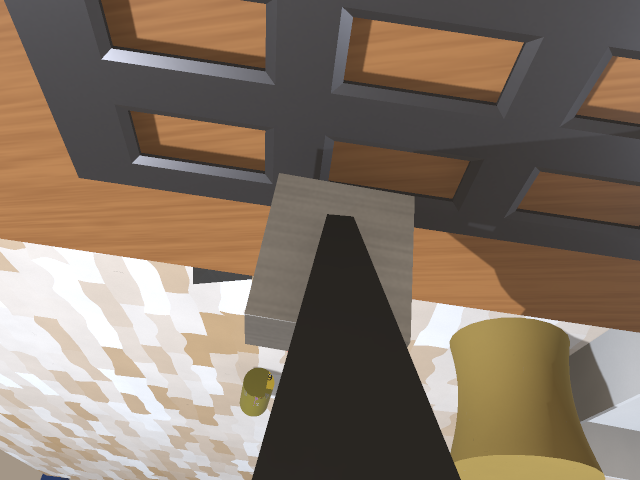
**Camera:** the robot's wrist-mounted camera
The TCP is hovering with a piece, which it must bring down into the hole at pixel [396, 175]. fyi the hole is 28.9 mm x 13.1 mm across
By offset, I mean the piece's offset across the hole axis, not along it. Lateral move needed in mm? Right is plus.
10.8 mm
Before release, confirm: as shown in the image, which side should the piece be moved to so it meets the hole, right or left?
Right
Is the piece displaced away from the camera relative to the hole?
No
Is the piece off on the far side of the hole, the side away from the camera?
No
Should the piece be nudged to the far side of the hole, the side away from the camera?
Yes
